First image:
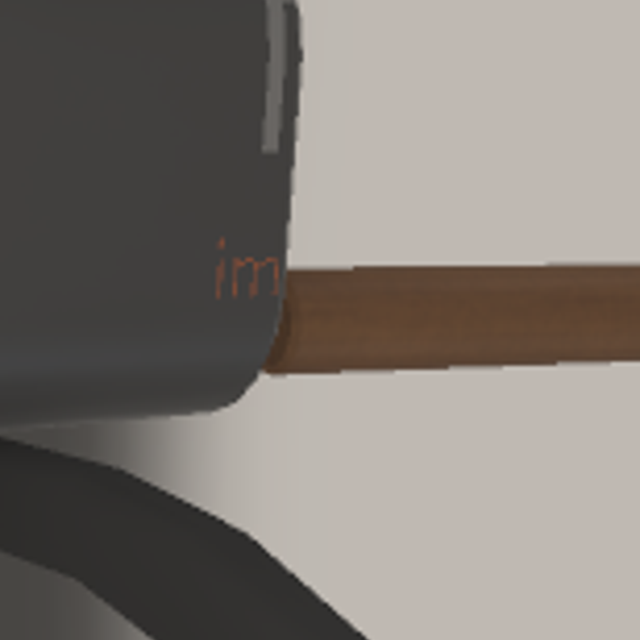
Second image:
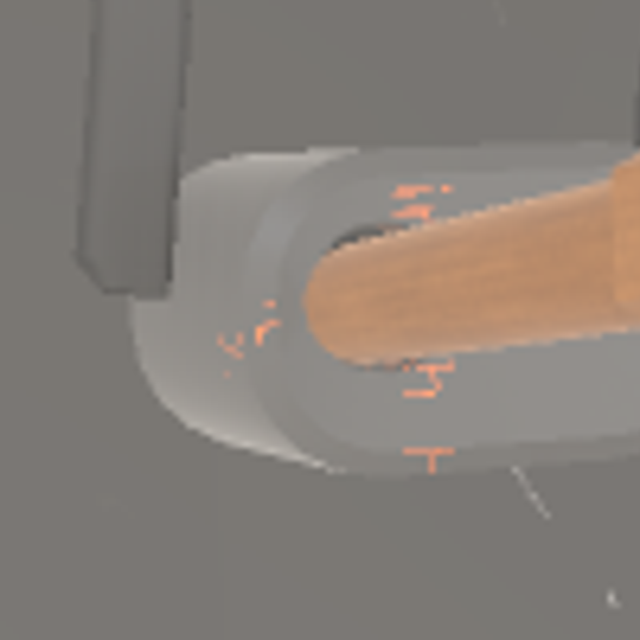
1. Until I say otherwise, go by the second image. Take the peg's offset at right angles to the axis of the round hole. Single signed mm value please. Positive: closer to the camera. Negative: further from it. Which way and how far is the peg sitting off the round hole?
2.8
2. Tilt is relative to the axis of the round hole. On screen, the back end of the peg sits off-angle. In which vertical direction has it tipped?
Up
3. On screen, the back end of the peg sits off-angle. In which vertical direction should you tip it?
Down
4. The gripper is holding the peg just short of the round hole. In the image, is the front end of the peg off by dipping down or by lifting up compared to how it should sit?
down
